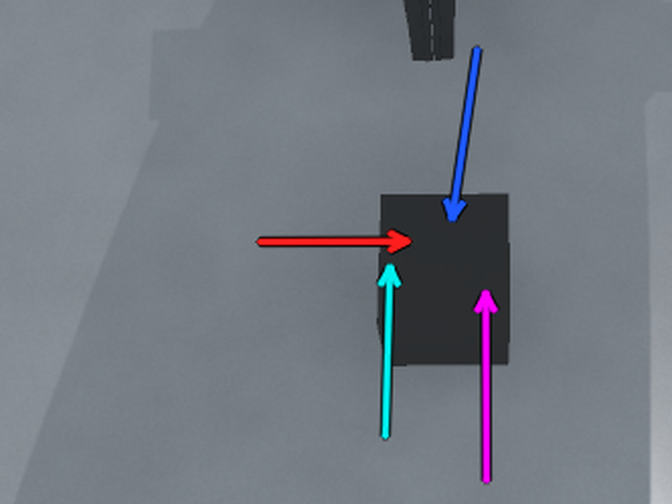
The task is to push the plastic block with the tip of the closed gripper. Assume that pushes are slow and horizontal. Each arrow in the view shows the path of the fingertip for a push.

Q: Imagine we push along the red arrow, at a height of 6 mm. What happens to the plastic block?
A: It slides, and turns clockwise by about 20° (seen from above).
